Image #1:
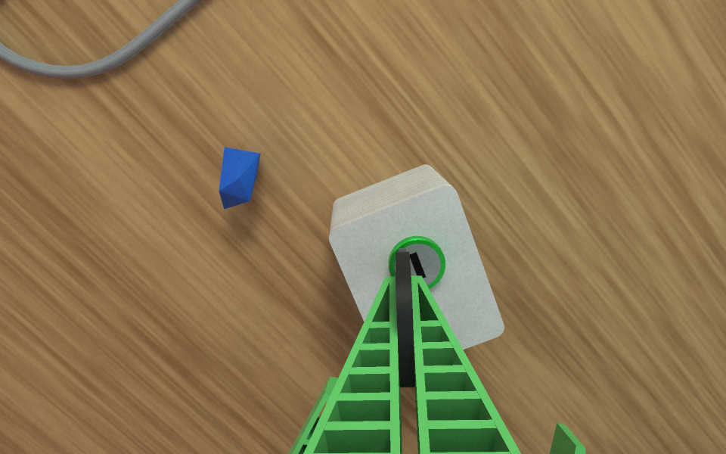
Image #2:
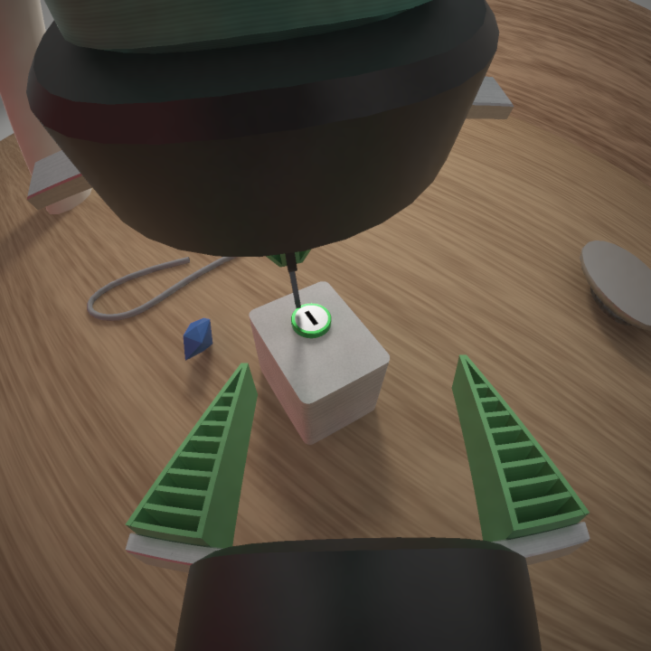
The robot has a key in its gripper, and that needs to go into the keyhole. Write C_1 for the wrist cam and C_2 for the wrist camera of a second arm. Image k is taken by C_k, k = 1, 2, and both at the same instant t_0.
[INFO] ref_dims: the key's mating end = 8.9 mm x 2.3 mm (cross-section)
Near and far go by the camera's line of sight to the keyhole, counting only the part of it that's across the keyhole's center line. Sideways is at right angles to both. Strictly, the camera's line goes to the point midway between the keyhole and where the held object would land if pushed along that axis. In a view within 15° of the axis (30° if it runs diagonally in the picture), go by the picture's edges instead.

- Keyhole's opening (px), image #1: (417, 266)
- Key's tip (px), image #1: (402, 252)
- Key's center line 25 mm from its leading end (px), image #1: (403, 284)
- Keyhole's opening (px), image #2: (311, 317)
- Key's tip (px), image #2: (297, 305)
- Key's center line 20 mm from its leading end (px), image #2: (292, 274)
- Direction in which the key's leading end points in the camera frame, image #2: [0.06, 0.59, 0.81]
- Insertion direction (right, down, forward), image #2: [-0.02, 0.63, 0.78]
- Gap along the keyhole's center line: 3.2 mm
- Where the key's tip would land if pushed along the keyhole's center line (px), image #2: (298, 309)
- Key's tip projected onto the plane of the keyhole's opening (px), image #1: (401, 249)

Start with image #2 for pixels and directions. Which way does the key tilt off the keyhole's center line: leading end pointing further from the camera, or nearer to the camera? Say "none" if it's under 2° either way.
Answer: Further

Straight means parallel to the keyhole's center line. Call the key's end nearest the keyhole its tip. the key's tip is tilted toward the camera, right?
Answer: no

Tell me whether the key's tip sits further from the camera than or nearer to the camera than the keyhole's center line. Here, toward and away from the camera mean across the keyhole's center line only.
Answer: Further

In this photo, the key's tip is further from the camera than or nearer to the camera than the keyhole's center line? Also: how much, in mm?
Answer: 5.0 mm further

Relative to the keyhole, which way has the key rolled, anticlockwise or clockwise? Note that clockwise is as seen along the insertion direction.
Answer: Clockwise

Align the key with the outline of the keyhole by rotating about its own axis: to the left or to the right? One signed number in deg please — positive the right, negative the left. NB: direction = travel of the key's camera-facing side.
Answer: 18.3

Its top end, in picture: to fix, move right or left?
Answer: right

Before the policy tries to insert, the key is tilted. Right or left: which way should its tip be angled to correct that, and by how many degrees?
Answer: Left, 4.7 degrees

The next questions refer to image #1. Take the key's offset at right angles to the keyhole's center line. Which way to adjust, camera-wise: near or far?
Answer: Far.

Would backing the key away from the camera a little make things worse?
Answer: No
